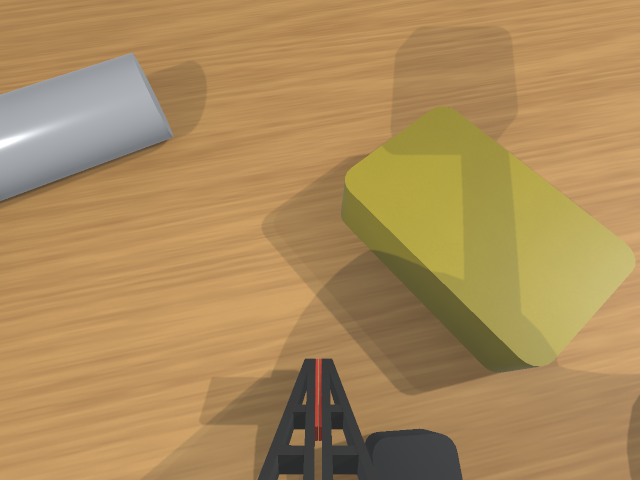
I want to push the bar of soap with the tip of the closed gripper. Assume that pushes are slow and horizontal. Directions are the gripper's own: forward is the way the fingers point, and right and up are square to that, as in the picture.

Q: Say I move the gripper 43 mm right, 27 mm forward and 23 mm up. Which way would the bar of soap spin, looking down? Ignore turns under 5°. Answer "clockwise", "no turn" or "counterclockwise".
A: no turn

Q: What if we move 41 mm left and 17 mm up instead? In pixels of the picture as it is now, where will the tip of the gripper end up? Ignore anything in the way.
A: (184, 322)
